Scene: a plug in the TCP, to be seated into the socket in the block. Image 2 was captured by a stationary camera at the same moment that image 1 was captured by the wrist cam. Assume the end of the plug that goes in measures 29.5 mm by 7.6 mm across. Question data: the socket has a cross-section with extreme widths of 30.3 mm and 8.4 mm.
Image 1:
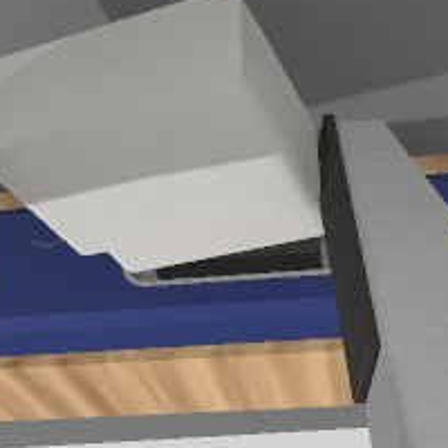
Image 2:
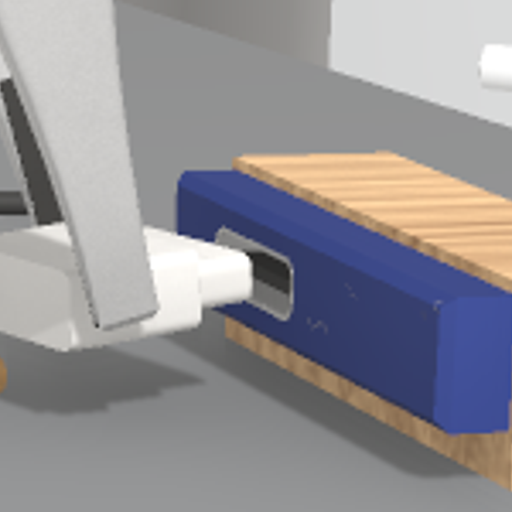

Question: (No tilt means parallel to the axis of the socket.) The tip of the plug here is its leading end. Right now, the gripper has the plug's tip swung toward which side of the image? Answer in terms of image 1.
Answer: Right
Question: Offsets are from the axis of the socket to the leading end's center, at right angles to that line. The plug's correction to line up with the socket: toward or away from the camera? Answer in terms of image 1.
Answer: Away
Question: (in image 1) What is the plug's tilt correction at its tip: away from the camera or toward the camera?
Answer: The tip needs 7.0° away from the camera.
